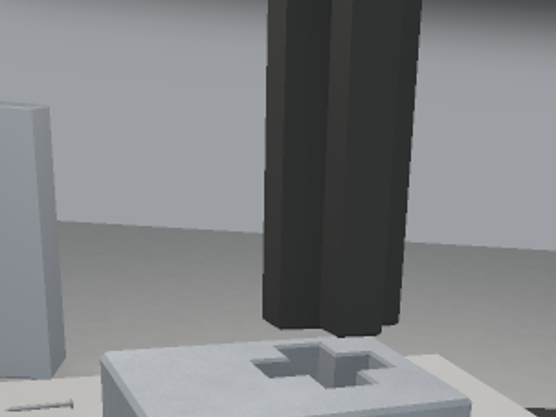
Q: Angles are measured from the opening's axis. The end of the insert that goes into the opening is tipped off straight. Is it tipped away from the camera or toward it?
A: toward
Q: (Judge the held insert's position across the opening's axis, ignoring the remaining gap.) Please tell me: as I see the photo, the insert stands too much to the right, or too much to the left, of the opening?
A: Too much to the right
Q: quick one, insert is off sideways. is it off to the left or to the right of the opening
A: to the right
